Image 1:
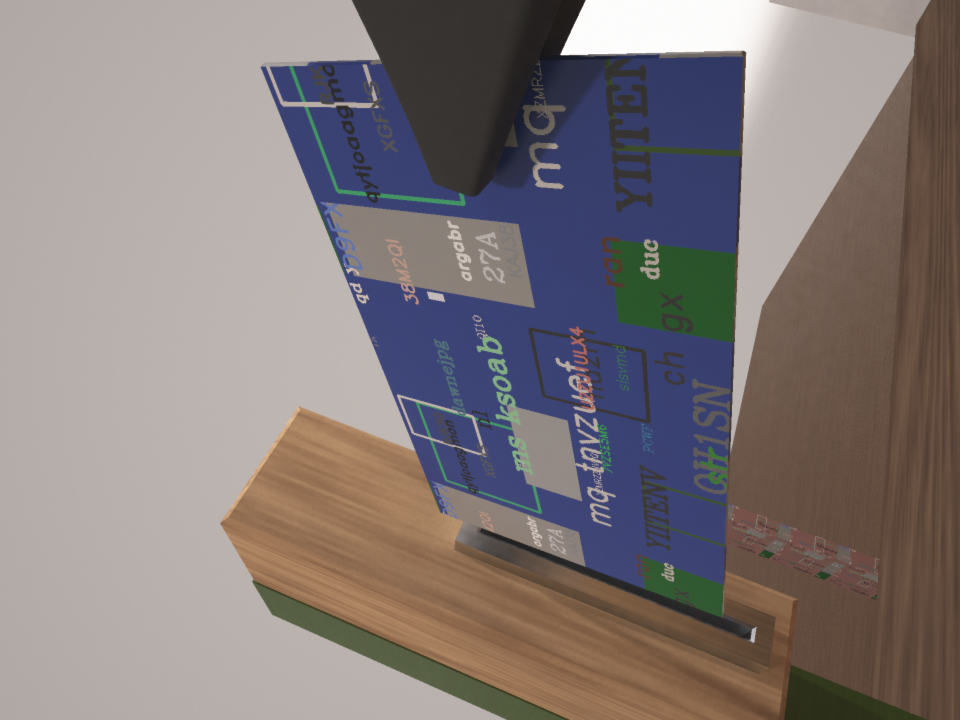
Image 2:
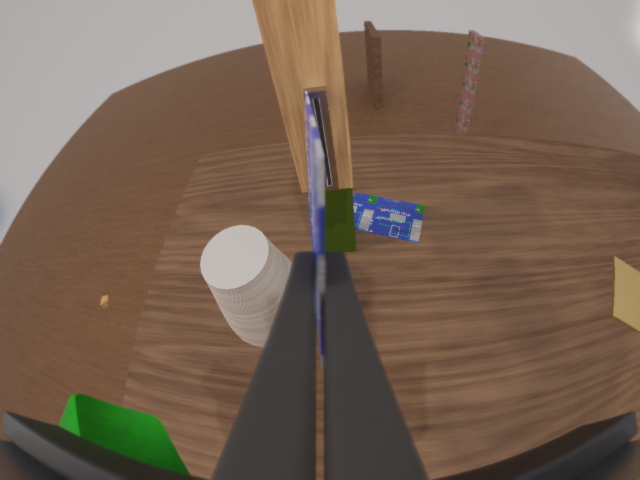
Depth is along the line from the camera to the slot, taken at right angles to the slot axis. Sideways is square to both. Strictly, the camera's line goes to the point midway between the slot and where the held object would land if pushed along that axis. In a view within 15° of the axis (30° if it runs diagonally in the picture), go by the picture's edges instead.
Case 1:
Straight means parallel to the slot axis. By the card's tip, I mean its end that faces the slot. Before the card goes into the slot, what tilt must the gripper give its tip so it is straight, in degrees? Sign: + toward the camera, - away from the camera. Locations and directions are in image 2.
+20°
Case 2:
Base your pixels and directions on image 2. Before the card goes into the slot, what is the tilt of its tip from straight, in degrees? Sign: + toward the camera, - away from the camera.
-20°
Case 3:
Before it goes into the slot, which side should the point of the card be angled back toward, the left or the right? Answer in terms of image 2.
It should be angled back toward the right.
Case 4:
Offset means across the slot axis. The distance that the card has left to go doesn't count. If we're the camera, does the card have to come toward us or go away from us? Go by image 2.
away from us
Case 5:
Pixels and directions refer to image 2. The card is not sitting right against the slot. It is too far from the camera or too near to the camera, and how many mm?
Too near to the camera, by 9.1 mm.
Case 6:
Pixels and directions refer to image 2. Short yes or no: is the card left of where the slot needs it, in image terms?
Yes
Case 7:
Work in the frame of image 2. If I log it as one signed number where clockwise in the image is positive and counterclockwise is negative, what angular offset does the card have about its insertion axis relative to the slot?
8°
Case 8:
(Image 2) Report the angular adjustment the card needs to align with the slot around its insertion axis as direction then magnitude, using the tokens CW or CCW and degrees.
CCW 8
